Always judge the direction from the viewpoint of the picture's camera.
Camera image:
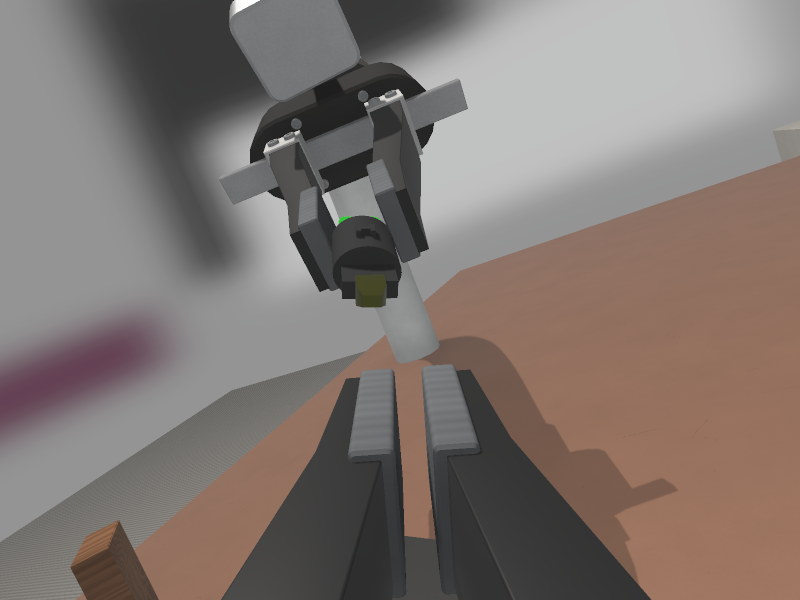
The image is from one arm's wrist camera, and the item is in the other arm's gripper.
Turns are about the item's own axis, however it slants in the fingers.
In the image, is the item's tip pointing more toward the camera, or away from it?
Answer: Toward
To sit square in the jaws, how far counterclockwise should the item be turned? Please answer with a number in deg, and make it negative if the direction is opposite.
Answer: 23
